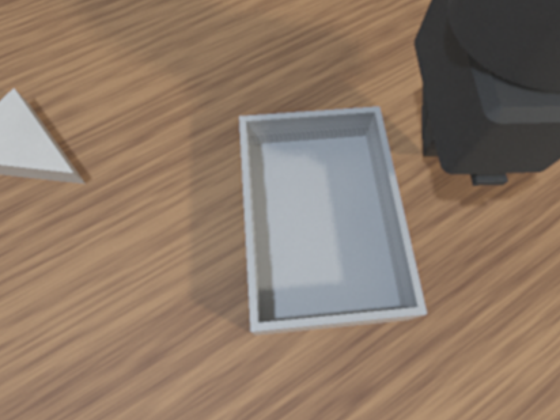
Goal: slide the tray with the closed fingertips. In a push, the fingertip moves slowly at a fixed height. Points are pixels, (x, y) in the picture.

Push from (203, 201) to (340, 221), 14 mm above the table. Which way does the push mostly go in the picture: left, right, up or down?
right

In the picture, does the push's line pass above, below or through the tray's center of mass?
Through it

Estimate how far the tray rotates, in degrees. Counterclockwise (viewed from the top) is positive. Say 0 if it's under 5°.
0
